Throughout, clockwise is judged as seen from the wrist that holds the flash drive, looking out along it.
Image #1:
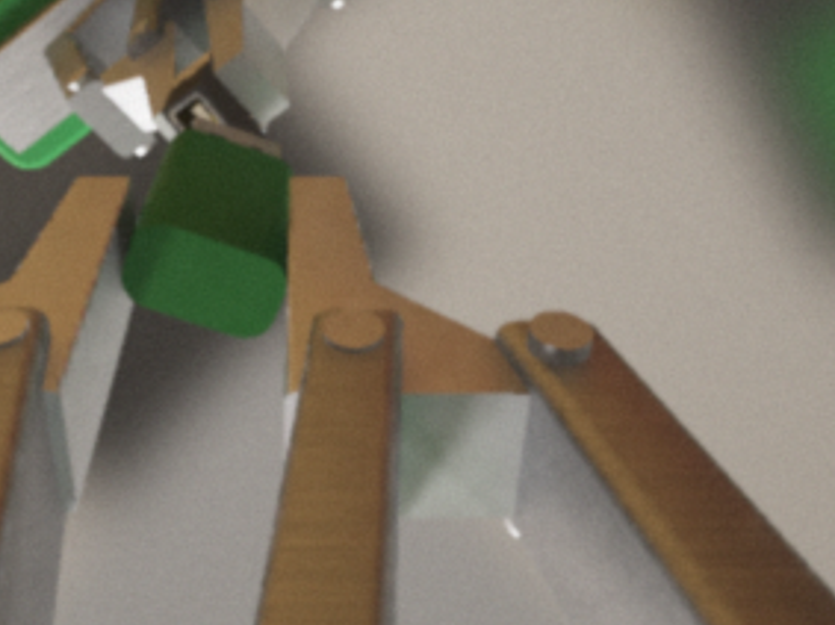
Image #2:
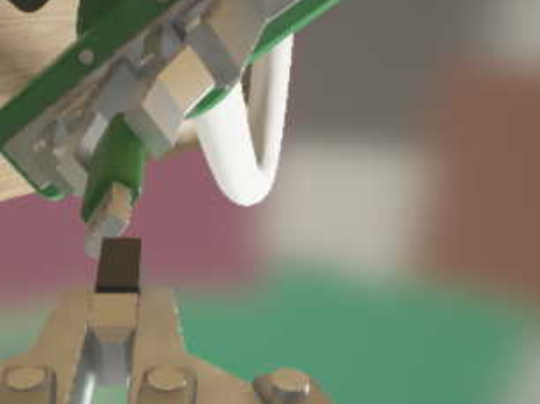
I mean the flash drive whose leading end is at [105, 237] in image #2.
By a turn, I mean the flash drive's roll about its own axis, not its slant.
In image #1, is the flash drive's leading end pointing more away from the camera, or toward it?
away
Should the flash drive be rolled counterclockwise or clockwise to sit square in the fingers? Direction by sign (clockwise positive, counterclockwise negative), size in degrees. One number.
-20
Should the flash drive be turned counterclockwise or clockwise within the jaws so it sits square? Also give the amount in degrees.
counterclockwise, 20°
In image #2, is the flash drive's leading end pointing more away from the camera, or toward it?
toward
